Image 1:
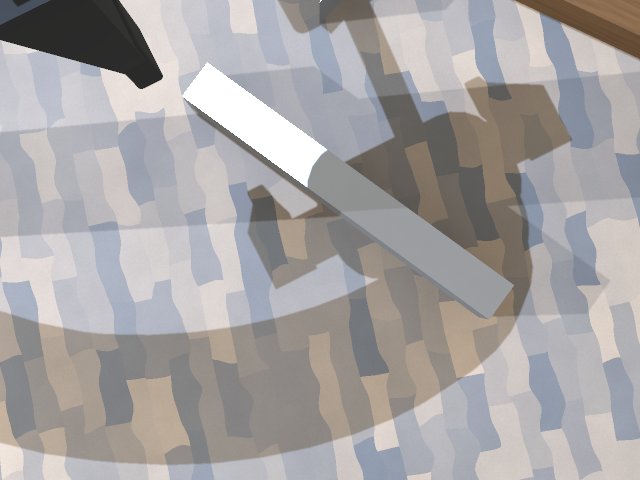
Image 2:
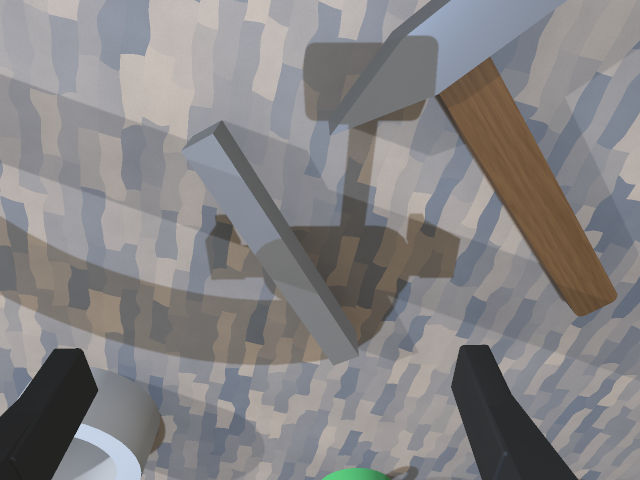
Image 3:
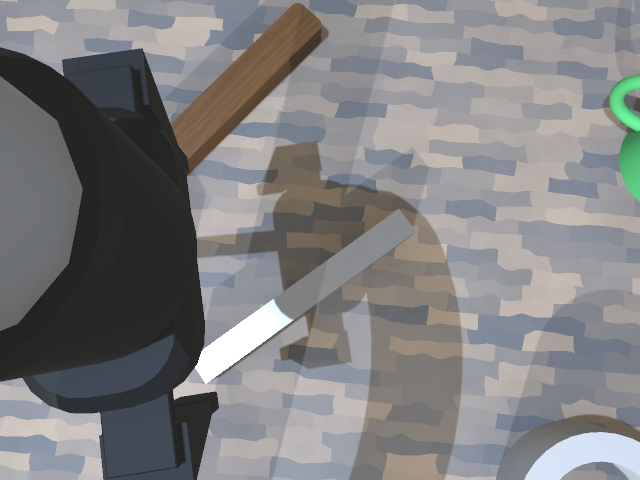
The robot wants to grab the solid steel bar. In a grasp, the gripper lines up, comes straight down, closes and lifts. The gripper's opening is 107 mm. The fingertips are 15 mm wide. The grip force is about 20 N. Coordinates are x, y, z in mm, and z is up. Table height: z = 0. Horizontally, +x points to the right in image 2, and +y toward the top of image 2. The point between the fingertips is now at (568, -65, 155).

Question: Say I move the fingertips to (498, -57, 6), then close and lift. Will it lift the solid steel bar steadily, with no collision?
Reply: No.

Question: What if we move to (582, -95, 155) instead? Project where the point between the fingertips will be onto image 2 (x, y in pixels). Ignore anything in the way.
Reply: (322, 432)

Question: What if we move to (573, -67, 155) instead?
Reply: (292, 374)

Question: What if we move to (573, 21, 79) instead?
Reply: (293, 21)

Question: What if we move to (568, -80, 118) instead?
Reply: (283, 321)

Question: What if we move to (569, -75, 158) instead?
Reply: (280, 400)

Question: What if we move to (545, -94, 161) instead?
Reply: (206, 446)

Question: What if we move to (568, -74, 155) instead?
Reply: (276, 389)

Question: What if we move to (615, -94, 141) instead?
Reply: (413, 394)
